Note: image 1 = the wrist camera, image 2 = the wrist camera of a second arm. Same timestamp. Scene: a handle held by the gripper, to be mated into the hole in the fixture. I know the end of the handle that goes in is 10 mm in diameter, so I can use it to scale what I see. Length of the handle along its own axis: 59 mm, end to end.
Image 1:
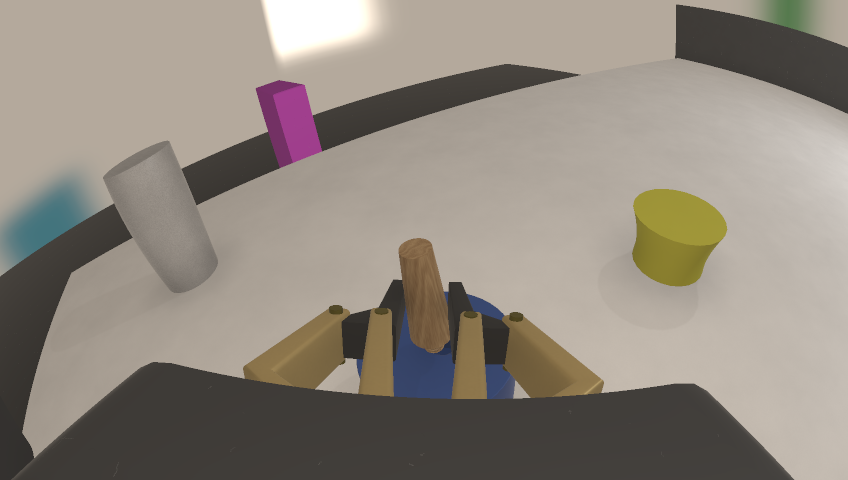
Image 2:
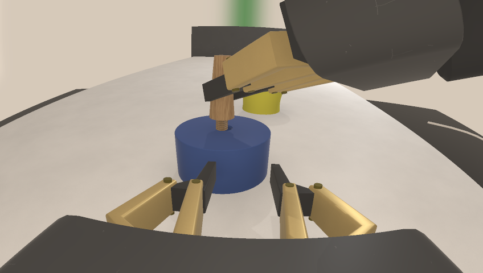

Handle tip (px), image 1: (434, 345)
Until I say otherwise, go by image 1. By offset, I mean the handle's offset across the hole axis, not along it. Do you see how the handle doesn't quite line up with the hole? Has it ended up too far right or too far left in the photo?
It's ended up too far left.
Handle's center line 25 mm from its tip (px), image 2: (222, 98)
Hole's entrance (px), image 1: (443, 344)
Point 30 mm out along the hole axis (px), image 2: (225, 92)
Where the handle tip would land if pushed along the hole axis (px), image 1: (434, 346)
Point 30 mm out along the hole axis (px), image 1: (436, 300)
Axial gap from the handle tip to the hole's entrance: 0.4 mm
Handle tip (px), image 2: (221, 128)
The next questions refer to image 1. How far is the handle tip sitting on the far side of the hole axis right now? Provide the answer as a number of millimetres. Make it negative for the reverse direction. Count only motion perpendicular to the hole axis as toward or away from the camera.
-0.2
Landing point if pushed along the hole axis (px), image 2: (221, 129)
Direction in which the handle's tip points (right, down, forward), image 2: [-0.03, 0.92, 0.39]
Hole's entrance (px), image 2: (224, 127)
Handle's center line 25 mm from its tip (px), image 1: (427, 310)
